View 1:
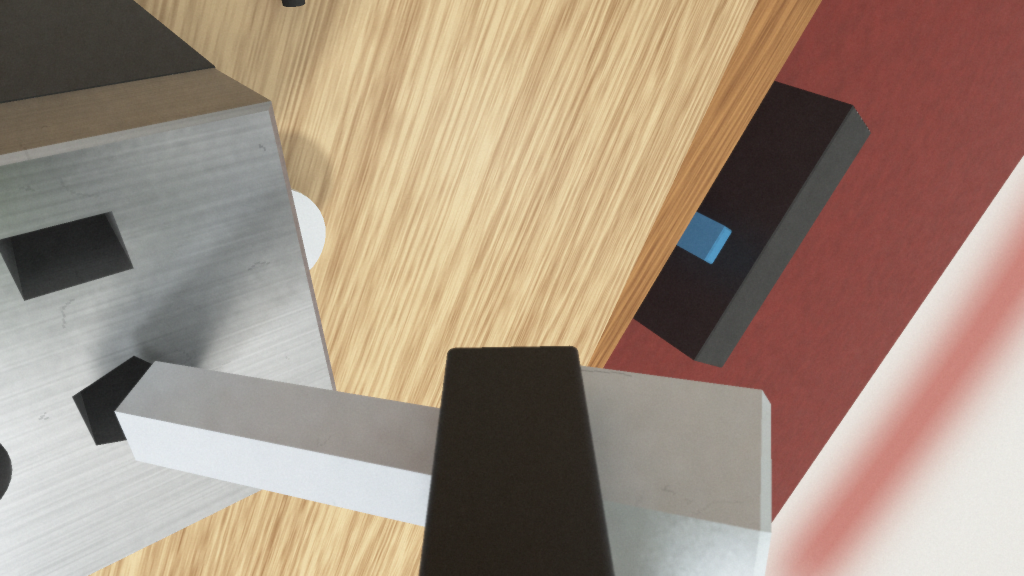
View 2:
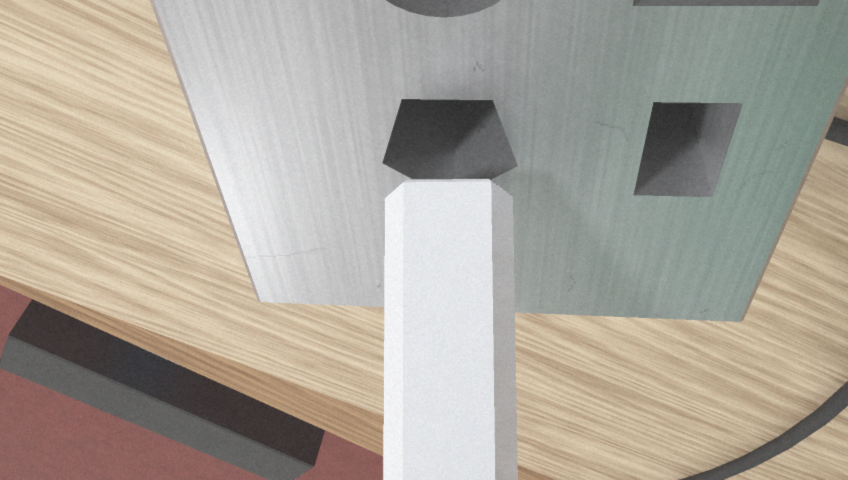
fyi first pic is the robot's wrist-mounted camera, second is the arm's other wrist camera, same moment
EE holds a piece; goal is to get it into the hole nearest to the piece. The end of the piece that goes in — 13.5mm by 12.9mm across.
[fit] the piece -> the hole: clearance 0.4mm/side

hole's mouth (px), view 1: [132, 402]
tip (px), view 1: [156, 409]
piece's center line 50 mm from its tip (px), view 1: [491, 474]
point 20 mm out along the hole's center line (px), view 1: [166, 488]
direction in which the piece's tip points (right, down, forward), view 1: [-0.94, -0.09, 0.31]
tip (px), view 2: [448, 190]
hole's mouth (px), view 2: [448, 147]
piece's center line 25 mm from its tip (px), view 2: [449, 440]
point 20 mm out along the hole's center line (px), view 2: [432, 299]
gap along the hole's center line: 4 mm
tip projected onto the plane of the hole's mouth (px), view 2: [450, 164]
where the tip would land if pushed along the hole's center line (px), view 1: [150, 395]
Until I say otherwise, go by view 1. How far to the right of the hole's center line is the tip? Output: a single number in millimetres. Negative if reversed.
2
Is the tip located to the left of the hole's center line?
no
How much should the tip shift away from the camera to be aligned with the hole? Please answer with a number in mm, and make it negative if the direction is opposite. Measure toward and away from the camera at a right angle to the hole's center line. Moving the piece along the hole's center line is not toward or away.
0
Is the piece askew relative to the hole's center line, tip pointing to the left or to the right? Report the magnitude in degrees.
left, 34.6 deg
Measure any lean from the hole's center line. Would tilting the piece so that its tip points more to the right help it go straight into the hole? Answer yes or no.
yes
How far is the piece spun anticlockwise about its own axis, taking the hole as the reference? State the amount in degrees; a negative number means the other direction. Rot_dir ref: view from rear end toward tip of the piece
-1.7
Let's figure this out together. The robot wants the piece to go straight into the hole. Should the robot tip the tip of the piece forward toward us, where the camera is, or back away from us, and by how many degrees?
Forward toward us, 3.6 degrees.
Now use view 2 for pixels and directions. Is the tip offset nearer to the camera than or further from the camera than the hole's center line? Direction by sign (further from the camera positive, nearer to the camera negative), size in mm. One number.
2
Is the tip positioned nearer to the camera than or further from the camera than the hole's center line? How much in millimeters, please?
further, 2 mm
